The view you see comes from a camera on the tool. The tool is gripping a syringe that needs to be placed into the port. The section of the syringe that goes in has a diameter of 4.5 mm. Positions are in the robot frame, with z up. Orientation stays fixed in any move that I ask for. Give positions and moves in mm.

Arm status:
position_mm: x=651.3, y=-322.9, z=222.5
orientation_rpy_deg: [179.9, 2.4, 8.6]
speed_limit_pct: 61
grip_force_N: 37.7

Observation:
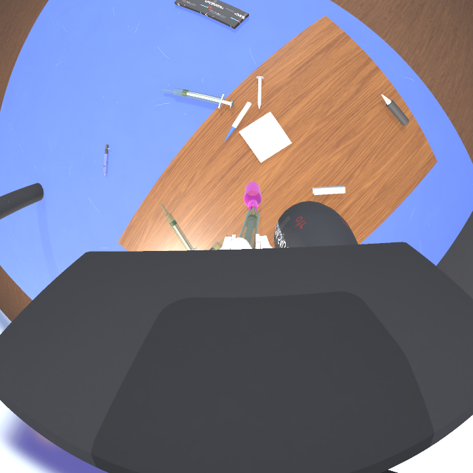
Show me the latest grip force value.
37.7 N
